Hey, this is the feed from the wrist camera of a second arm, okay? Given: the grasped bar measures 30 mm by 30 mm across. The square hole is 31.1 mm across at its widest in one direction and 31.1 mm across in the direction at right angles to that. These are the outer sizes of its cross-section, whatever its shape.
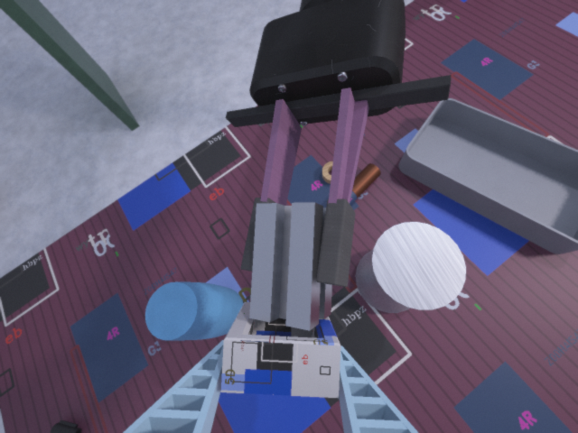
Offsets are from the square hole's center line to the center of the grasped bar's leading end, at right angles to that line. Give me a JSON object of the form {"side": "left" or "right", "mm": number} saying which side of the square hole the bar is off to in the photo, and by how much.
{"side": "right", "mm": 4}
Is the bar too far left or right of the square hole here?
right
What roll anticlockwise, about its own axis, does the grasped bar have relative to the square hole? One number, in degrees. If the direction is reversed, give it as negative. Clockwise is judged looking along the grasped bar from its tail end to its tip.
-26.3
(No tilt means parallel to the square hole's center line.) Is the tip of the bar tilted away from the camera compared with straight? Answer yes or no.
no
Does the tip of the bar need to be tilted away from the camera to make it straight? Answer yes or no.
yes
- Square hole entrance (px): (284, 320)
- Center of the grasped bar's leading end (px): (292, 316)
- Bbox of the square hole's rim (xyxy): [247, 308, 319, 336]
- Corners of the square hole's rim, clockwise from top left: (256, 308), (312, 311), (319, 336), (247, 332)
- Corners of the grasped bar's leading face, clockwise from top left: (249, 318), (279, 305), (331, 314), (309, 330)
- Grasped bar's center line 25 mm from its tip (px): (294, 264)
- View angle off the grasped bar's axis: 74.5 degrees
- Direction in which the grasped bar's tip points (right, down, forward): [-0.05, 0.99, -0.09]
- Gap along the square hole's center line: 2 mm
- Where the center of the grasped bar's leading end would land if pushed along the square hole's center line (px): (292, 320)
